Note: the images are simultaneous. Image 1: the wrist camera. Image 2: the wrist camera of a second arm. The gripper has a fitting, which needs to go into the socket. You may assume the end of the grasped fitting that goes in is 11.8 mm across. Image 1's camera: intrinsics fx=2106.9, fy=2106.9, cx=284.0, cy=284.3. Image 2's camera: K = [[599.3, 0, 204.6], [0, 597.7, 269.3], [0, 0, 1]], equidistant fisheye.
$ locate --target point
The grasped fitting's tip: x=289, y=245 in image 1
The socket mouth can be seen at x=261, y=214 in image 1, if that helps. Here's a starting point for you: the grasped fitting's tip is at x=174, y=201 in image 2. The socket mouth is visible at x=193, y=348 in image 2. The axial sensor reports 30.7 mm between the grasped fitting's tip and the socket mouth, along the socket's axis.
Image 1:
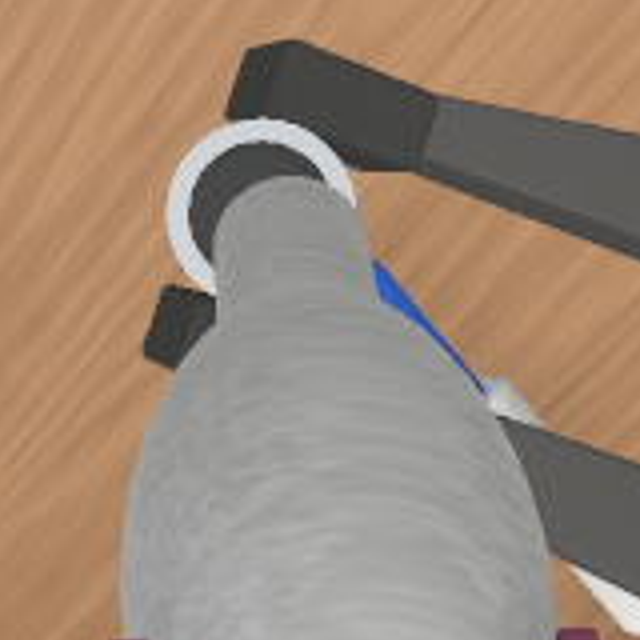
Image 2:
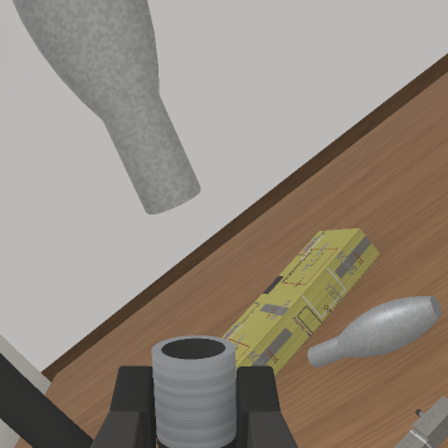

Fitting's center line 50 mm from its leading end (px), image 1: x=335, y=591
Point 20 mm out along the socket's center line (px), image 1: x=271, y=208
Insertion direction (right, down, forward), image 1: [-0.05, -0.01, 1.00]
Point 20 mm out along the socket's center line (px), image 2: x=190, y=253
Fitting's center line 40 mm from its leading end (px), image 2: x=88, y=14
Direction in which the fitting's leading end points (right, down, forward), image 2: [0.40, 0.86, 0.31]
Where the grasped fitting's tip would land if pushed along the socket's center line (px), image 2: x=180, y=351
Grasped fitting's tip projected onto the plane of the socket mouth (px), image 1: x=271, y=248
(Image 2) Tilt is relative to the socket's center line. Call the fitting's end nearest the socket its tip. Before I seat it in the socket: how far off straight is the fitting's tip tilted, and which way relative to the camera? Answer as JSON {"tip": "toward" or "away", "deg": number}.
{"tip": "away", "deg": 7}
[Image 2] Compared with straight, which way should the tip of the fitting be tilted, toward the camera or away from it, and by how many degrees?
Toward the camera, 7°
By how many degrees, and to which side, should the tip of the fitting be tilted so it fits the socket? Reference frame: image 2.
22° to the left
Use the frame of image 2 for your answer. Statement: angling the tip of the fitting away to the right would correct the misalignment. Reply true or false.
false
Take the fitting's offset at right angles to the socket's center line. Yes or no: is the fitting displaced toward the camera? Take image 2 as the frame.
Yes
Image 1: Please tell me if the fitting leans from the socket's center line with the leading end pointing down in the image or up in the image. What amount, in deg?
Up, 23°
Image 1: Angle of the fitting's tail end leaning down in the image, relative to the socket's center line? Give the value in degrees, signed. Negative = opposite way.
23
